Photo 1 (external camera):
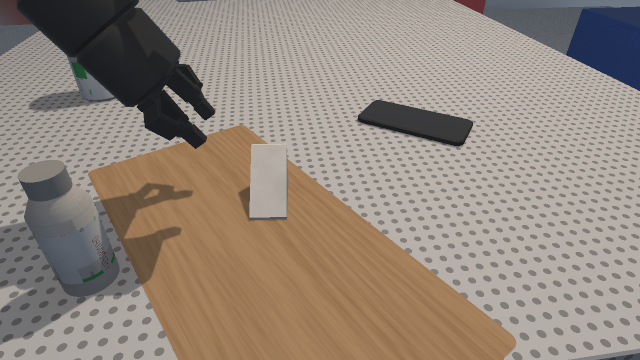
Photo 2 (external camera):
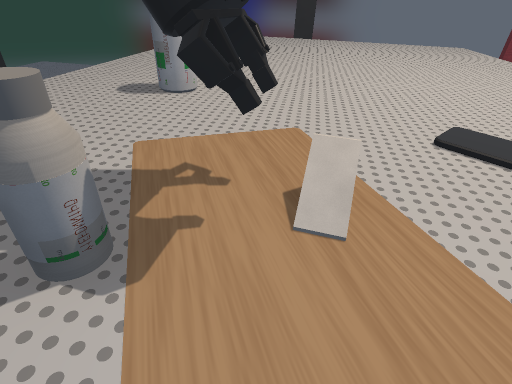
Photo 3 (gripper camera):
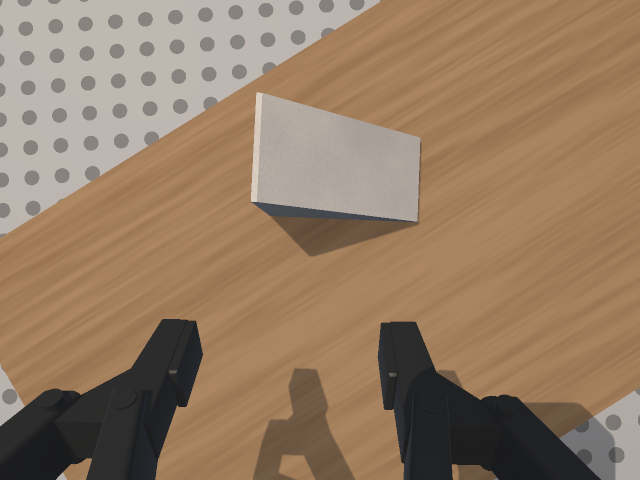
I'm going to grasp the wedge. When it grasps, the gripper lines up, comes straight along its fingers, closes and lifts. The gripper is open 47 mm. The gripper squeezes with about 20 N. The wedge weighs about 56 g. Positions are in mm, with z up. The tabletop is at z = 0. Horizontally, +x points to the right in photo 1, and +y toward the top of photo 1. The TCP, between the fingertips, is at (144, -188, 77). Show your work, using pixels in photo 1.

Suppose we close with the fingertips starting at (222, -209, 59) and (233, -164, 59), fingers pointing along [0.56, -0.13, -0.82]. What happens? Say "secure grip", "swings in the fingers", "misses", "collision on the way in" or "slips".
Open fingertips: (286, 156) and (299, 133)
Their height above the table: 59 mm
Way in: clear.
Between the pads: nothing. They close 12 mm to the side of it.
Answer: misses
